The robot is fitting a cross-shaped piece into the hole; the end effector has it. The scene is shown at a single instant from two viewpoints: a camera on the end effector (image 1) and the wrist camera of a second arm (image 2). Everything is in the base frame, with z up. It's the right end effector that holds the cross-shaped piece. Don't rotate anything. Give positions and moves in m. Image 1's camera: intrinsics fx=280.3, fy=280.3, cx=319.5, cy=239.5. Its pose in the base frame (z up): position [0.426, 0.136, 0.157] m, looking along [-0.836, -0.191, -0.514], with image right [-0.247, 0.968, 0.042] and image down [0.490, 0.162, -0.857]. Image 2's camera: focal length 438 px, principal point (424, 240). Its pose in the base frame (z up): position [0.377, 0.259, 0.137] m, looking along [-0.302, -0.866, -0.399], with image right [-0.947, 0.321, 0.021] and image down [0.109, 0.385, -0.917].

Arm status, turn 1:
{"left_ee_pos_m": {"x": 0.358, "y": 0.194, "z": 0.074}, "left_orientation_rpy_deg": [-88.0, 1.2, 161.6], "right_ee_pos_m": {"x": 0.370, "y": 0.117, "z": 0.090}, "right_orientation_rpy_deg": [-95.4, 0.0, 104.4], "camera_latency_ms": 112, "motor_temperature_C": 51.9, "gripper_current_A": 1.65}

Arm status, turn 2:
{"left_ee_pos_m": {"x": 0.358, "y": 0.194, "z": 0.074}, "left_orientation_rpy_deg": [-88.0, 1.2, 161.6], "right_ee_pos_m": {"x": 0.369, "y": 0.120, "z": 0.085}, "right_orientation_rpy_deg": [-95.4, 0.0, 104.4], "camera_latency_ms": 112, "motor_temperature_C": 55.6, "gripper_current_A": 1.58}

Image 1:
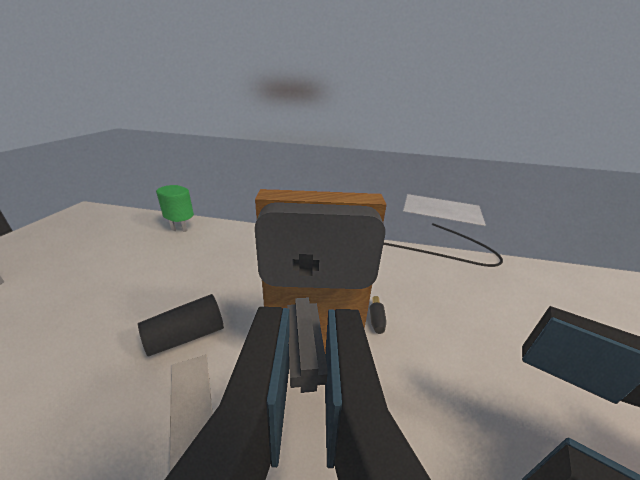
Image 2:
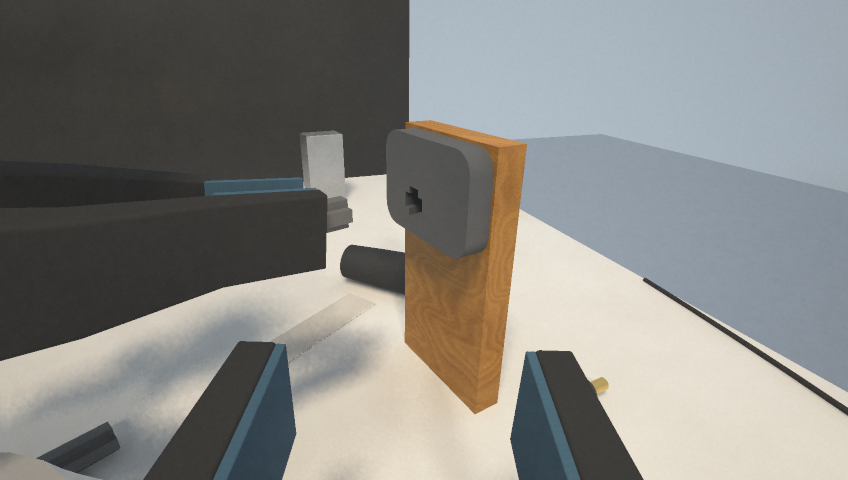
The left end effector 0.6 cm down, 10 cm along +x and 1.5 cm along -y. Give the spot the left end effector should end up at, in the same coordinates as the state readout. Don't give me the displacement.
{"x": 0.458, "y": 0.179, "z": 0.068}

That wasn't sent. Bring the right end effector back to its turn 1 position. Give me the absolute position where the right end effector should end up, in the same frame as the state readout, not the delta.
{"x": 0.370, "y": 0.117, "z": 0.090}
